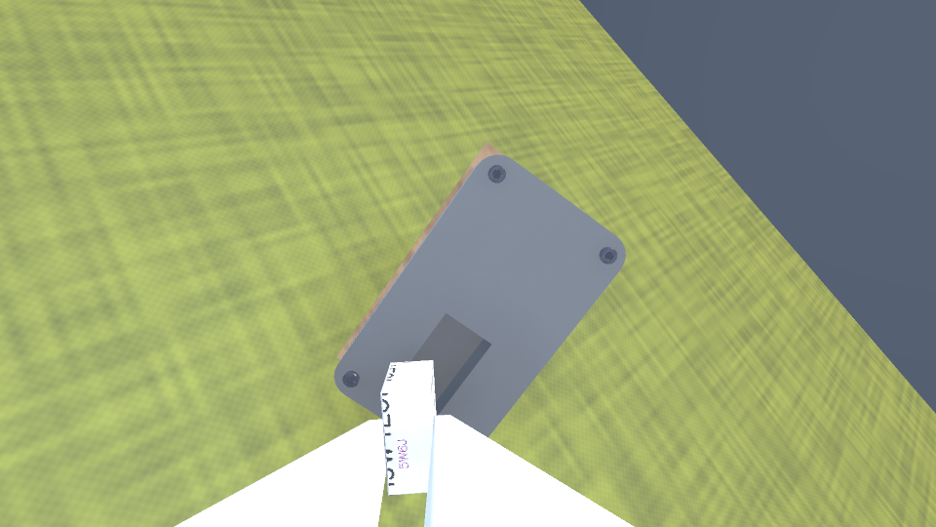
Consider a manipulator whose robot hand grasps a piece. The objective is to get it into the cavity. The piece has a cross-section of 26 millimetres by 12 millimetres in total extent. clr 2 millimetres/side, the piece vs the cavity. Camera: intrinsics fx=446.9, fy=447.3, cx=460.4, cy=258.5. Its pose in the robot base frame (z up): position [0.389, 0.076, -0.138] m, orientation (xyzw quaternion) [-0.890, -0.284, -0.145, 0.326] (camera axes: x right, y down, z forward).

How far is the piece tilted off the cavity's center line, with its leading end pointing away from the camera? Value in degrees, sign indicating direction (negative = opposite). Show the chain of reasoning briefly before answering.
If it were straight, the piece would be seen about 29° from end-on
It's seen about 25° from end-on
Its tail end leans 29 - 25 = 4° closer to the camera, so its leading end points farther from the camera
Answer: 4
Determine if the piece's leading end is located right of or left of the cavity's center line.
Left
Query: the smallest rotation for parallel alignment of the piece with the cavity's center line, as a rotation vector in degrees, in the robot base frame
[4, 0, 0]
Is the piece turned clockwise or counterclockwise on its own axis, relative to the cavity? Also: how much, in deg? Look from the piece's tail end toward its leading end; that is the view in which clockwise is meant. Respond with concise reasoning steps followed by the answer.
Across its leading end, its midline runs from (393, 405) to (435, 403)
Matched to the cavity, that would run from (397, 393) to (431, 415)
So it's rolled about 38° counterclockwise
Answer: Counterclockwise, 38°
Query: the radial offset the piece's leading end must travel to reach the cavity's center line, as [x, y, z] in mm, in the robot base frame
[-0.4, 7.6, 9.1]
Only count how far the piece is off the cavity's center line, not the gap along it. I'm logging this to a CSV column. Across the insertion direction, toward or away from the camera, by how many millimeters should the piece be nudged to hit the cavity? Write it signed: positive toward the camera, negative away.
10.7
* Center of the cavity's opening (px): (438, 369)
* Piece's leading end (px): (414, 404)
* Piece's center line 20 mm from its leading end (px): (409, 441)
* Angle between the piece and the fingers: 0°
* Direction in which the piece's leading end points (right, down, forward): [-0.04, -0.12, 0.99]
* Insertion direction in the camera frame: [0.00, -0.18, 0.98]
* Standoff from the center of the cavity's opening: 2.2 mm
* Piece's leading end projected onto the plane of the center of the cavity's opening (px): (415, 400)
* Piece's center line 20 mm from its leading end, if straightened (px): (406, 445)
